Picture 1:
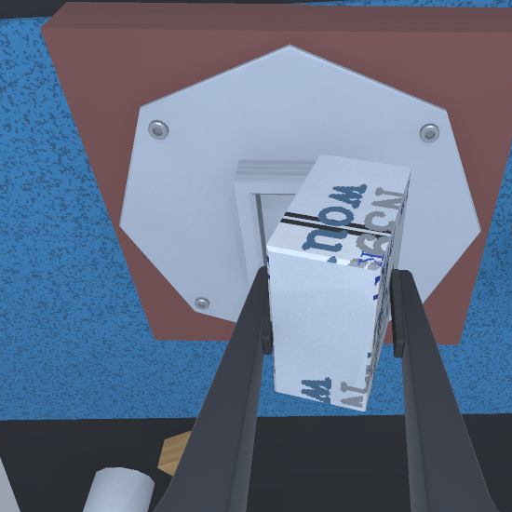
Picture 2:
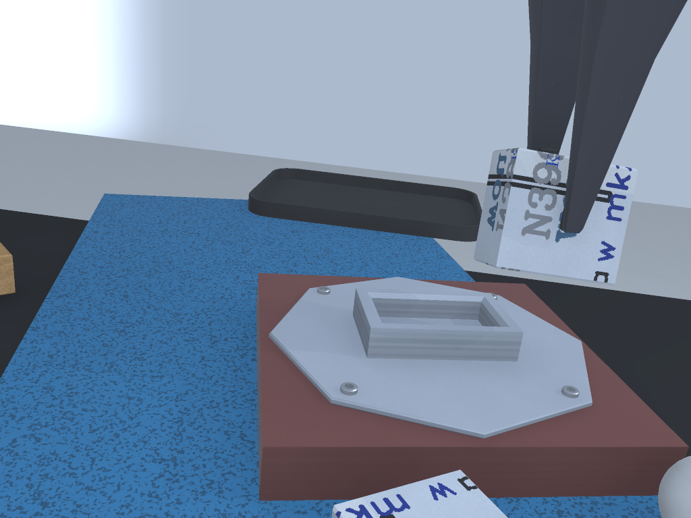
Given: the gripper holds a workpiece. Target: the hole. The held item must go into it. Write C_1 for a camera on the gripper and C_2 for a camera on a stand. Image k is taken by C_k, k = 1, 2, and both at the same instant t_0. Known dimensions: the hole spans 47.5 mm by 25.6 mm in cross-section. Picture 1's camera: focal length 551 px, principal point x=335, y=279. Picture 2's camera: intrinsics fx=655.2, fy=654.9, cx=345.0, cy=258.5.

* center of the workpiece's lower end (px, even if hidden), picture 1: x=360, y=233
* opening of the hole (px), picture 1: x=298, y=253
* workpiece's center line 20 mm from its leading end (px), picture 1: x=343, y=278
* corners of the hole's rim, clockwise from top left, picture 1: x=254, y=197, x=335, y=198, x=335, y=300, x=267, y=299
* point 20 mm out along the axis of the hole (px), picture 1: x=294, y=295
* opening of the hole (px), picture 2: x=435, y=308
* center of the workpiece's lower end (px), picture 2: x=541, y=272
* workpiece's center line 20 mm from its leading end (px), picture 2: x=552, y=218
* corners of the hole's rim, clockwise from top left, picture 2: x=371, y=293, x=481, y=298, x=503, y=324, x=383, y=321
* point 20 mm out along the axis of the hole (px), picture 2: x=442, y=262
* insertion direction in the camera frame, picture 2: [-0.10, 0.94, 0.34]
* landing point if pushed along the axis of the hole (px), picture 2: x=528, y=333
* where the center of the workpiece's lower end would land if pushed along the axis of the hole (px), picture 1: x=359, y=180
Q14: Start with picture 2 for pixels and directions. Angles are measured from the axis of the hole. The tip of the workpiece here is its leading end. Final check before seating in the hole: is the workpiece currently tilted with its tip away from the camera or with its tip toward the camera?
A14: It is tilted with its tip 14.5° toward the camera.
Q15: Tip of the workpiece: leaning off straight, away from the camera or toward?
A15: Toward
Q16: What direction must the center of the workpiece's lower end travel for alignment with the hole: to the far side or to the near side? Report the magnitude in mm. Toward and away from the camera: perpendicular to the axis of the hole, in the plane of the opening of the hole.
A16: 6 mm to the far side
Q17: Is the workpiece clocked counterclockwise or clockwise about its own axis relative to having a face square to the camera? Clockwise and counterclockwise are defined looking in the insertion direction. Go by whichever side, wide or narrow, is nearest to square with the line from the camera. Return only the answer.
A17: counterclockwise
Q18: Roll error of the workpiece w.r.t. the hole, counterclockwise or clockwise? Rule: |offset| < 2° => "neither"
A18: neither
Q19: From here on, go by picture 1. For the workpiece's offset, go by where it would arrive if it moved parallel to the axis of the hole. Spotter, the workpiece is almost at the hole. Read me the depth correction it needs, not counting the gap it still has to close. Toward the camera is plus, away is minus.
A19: -32 mm
